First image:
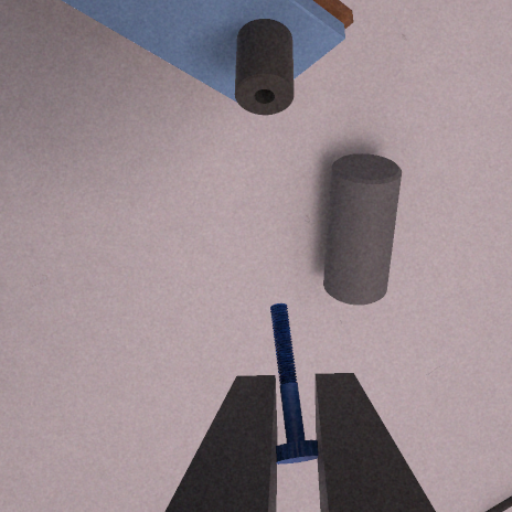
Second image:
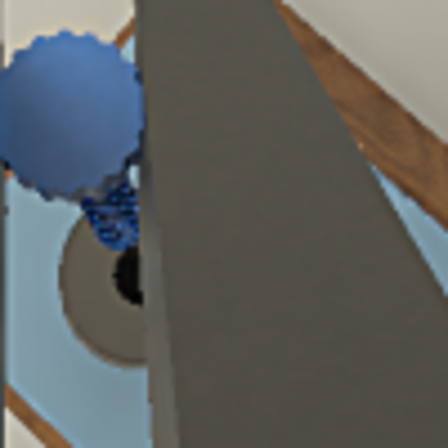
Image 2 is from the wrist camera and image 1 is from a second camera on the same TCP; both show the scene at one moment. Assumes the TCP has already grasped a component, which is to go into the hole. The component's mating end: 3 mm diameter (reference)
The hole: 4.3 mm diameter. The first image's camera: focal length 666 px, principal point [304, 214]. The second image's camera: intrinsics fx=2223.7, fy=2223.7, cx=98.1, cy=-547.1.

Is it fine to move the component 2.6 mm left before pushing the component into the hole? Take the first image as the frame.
Not yet. Tilt the component's tail end 7° left and 7° closer to the camera, pivoting on its tip. Then make that move, and push it straight in.

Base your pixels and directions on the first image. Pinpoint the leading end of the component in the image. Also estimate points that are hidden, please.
[278, 305]

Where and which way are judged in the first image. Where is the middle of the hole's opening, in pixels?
[264, 96]

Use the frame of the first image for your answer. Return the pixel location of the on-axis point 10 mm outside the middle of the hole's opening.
[264, 133]

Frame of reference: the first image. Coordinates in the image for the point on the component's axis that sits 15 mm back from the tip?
[290, 395]

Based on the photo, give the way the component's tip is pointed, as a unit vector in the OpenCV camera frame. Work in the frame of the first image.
[-0.14, -0.89, 0.44]

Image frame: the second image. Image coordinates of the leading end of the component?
[119, 222]

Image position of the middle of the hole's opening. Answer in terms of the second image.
[142, 274]

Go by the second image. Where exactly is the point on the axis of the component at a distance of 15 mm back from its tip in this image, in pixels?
[89, 159]

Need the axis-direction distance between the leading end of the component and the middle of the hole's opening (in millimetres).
47.7

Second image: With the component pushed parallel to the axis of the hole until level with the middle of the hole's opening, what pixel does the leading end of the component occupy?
[106, 275]

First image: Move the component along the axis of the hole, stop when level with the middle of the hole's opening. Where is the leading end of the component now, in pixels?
[277, 96]

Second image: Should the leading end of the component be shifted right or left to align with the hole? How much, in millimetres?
2.6 mm right
